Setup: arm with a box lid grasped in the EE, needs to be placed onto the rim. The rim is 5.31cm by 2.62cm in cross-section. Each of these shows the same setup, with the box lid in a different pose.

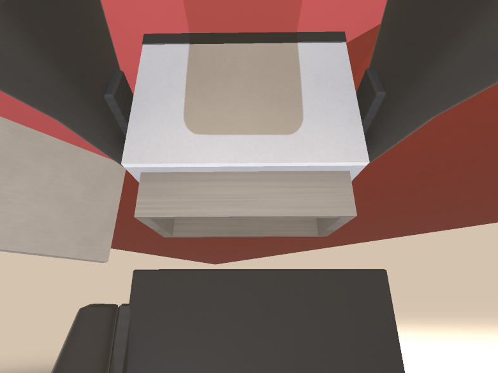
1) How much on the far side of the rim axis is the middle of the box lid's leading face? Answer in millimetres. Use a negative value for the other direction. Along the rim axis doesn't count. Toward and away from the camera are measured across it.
2

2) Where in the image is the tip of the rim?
(245, 228)

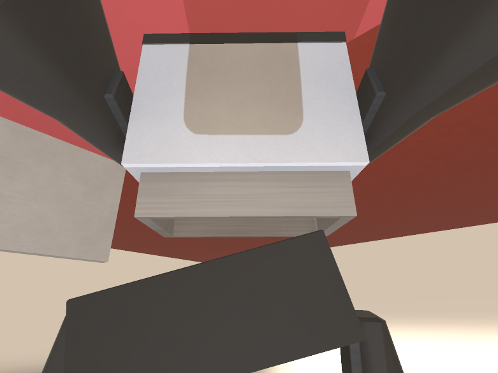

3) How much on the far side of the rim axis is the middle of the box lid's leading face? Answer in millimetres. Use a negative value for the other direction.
1

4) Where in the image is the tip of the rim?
(245, 228)

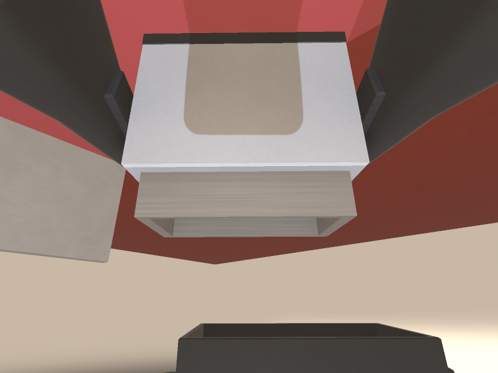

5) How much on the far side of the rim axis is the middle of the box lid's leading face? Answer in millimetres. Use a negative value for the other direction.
9

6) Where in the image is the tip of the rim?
(245, 228)

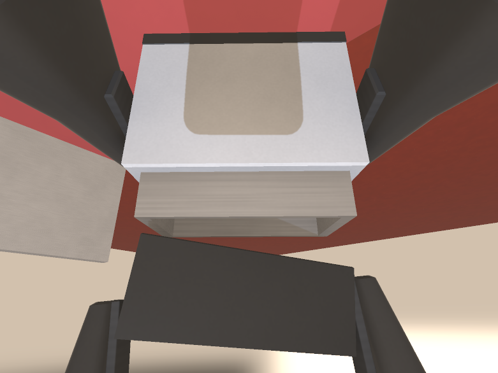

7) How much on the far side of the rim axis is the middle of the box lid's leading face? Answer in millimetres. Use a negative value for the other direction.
9

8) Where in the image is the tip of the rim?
(245, 228)

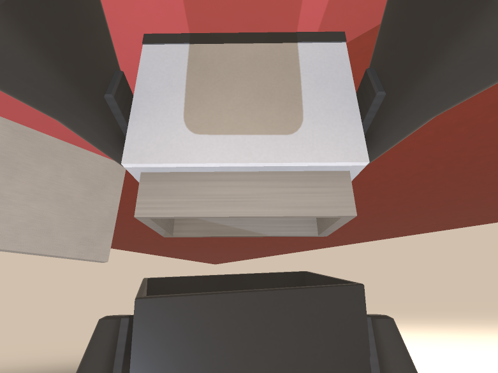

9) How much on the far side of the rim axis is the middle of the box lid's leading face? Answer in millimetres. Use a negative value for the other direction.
8

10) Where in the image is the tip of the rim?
(245, 228)

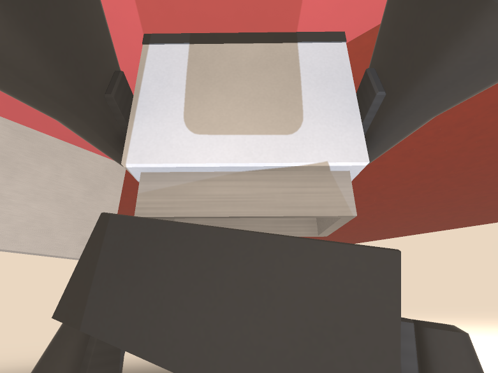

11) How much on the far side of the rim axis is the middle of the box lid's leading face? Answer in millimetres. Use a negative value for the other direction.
-16

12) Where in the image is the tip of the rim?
(245, 228)
